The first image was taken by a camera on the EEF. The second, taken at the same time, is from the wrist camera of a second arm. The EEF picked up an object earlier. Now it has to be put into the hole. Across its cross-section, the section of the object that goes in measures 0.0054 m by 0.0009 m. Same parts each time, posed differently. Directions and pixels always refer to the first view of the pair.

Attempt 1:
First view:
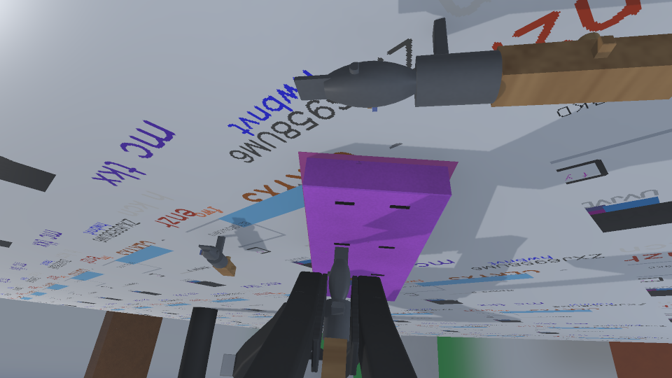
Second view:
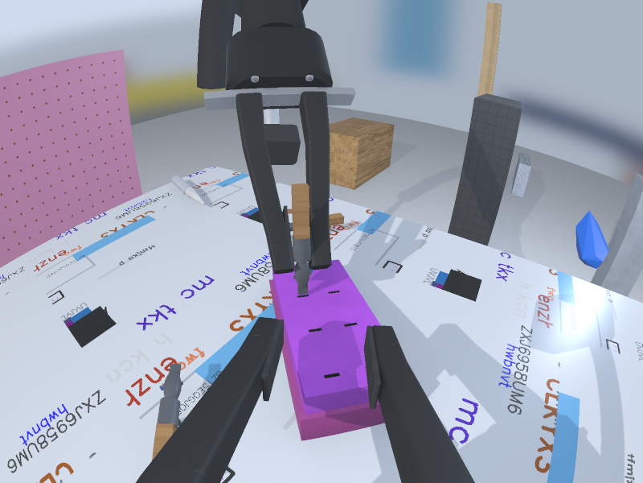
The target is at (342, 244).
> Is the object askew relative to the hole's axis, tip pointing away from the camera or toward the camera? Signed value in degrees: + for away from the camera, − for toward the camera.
0
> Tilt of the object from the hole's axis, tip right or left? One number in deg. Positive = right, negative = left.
0
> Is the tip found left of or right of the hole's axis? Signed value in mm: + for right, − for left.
0.0
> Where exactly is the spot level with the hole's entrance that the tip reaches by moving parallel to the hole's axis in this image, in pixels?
(342, 244)

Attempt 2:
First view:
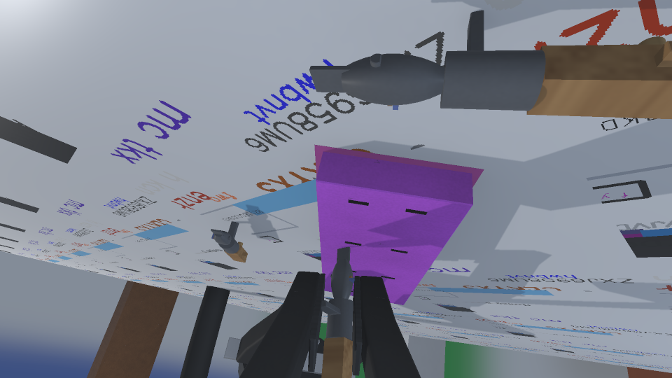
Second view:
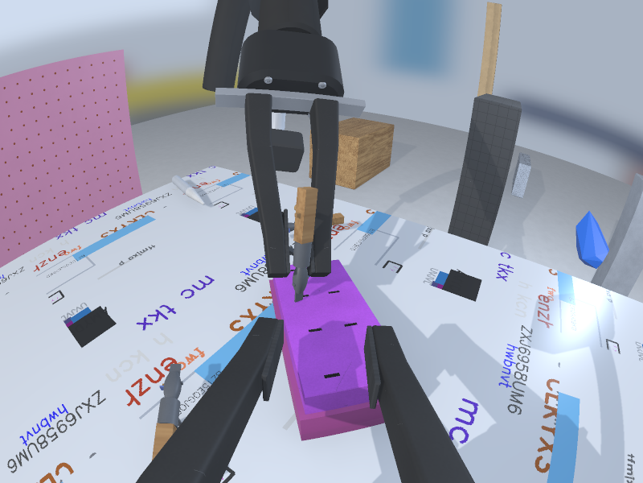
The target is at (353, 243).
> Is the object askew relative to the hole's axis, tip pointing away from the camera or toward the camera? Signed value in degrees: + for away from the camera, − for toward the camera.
3
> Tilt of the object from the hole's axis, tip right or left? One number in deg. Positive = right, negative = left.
-6
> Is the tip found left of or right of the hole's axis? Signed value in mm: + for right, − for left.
-3.2
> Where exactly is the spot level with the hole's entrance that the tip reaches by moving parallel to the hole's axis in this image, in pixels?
(344, 247)

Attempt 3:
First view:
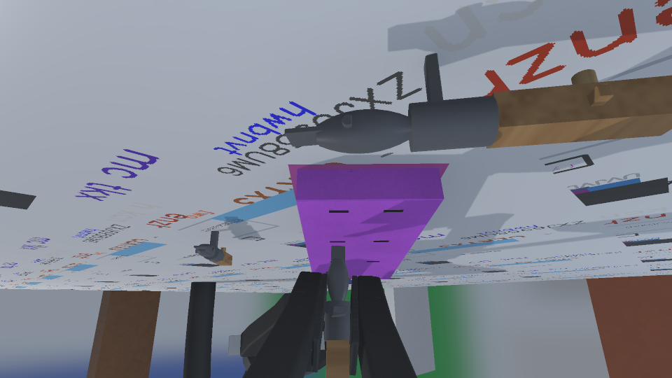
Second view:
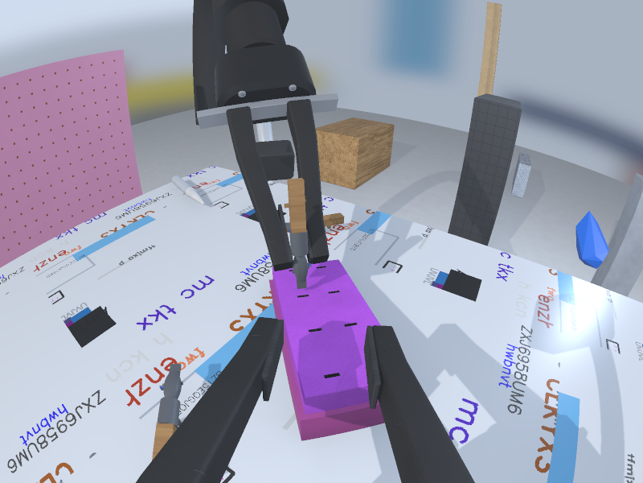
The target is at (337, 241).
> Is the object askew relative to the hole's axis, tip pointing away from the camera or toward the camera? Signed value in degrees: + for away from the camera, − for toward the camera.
2
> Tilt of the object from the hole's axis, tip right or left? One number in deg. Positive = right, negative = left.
1
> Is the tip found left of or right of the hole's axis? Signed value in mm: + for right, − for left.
0.2
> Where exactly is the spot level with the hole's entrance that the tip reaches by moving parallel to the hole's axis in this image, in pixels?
(338, 238)

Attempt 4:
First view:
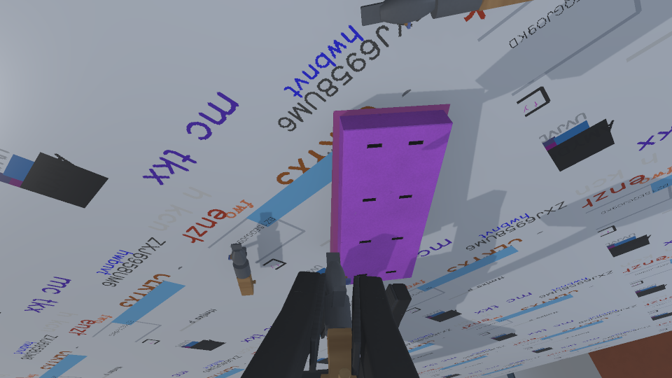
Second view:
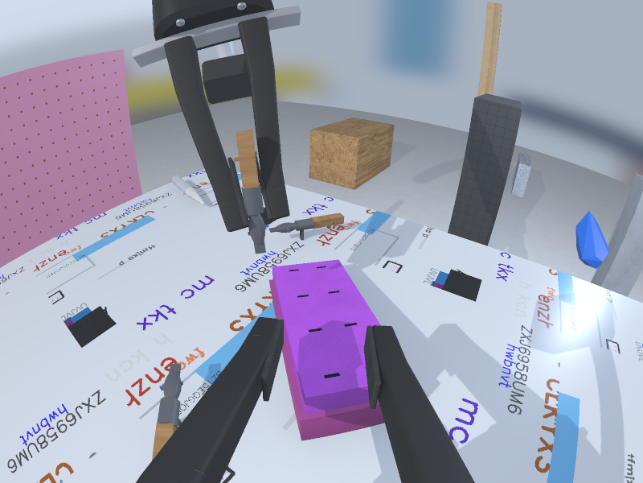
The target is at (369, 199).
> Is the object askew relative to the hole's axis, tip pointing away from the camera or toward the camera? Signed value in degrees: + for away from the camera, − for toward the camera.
4
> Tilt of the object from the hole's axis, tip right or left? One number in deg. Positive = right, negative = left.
3
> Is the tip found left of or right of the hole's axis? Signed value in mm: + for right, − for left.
-20.6
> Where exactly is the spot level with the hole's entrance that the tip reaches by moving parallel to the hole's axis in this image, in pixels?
(325, 203)

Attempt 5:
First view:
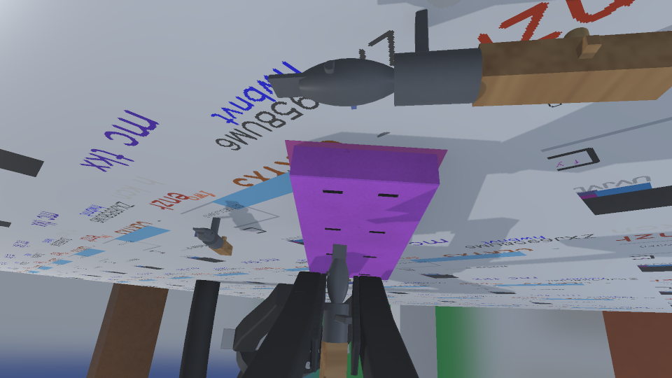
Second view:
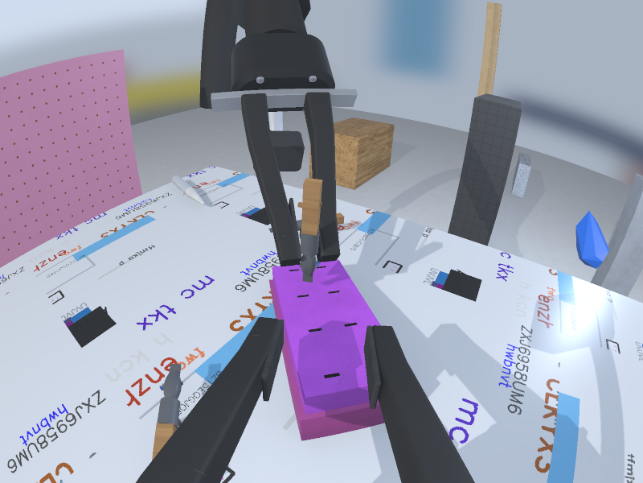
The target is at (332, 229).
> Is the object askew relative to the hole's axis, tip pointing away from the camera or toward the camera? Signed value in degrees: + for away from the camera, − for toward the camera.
-14
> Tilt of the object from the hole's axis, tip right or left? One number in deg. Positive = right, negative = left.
-1
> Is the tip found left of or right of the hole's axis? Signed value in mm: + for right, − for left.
3.2
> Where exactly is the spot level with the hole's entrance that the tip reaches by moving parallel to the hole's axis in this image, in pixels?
(341, 226)
